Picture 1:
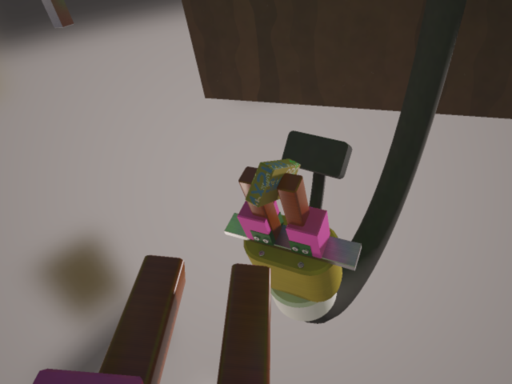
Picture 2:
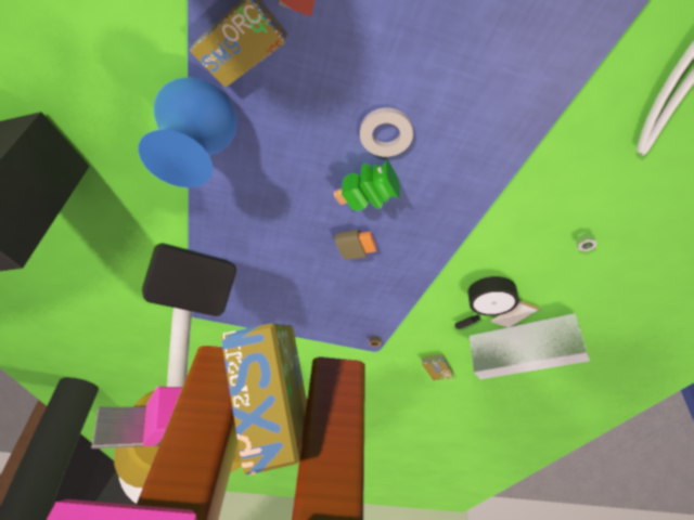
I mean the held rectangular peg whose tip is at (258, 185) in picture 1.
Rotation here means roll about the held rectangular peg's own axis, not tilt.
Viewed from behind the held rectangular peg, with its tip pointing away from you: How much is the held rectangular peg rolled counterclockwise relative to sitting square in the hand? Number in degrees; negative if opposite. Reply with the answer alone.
17

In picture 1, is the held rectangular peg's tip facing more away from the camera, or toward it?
Toward

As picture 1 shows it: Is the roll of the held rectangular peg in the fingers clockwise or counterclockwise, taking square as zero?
Clockwise
